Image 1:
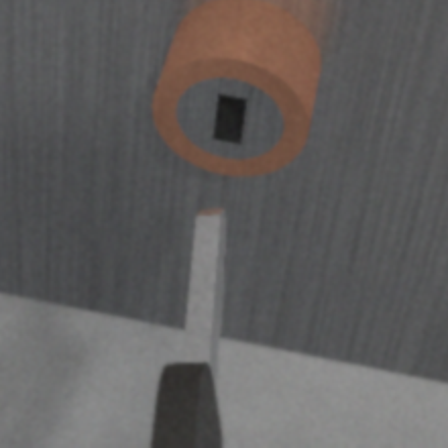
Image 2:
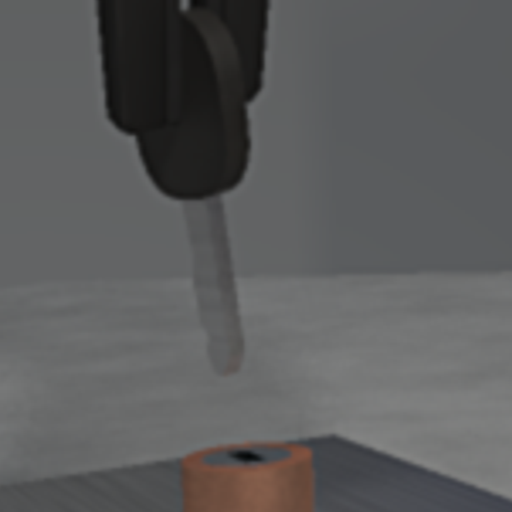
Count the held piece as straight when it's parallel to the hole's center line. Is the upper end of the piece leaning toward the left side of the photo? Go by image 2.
Yes
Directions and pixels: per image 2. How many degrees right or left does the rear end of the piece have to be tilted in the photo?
6° right.
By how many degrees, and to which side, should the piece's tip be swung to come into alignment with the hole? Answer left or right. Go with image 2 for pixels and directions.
6 degrees, left
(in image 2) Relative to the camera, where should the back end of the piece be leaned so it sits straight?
Away from the camera
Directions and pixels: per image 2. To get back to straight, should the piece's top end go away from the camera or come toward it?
Away
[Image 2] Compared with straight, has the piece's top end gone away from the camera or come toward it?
Toward
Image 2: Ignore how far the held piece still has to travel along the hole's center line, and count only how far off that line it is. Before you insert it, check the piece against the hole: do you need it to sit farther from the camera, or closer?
Closer
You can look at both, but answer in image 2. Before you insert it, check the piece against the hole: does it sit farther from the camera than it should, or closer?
Farther
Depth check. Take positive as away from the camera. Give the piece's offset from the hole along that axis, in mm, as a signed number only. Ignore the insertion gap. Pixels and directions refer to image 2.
+4
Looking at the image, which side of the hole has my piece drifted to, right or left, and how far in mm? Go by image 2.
Left, 2 mm
